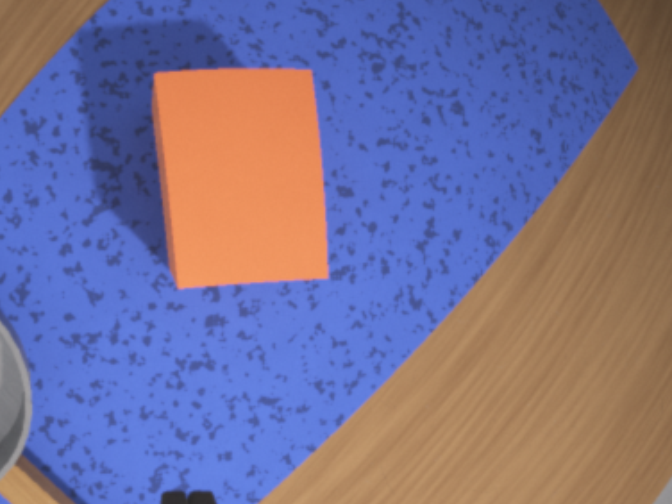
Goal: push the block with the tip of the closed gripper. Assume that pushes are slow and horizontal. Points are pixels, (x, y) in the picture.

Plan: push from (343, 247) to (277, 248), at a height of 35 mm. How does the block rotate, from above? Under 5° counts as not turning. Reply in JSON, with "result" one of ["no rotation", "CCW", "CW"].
{"result": "CW"}
